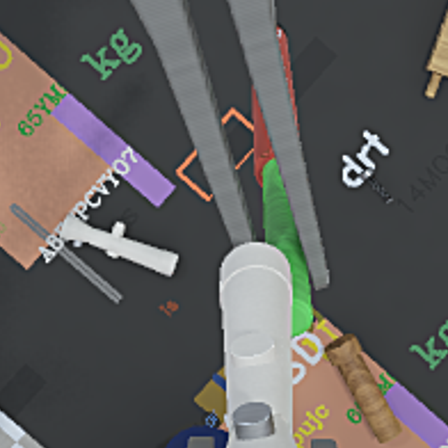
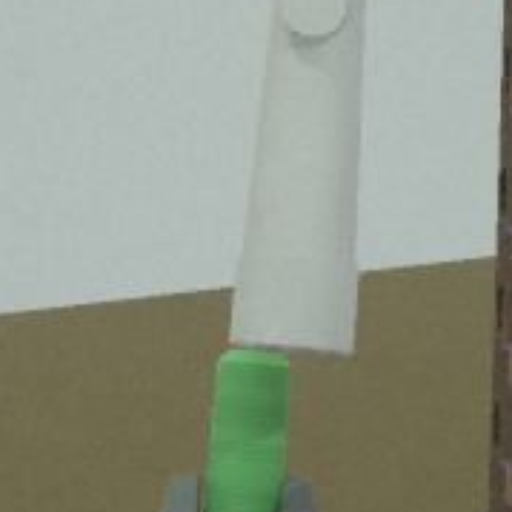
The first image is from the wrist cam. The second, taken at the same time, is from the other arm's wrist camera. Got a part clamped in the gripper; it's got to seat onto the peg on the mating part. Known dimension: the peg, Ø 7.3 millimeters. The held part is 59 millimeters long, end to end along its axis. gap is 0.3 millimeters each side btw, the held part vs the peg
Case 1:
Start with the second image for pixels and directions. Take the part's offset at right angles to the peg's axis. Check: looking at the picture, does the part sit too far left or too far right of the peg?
Too far right
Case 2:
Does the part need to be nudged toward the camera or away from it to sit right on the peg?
Away from it
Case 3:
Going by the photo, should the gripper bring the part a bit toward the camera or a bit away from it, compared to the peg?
A bit away from the camera, 10.2 mm.
